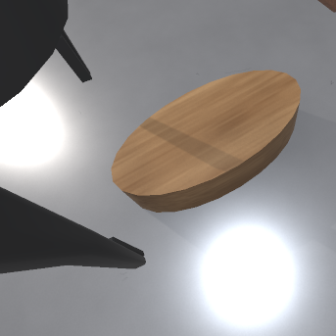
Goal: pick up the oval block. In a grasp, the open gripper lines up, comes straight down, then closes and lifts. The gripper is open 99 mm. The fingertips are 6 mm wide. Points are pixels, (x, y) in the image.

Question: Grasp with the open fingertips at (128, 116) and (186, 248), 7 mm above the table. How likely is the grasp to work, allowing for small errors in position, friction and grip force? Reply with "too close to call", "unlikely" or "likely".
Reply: too close to call
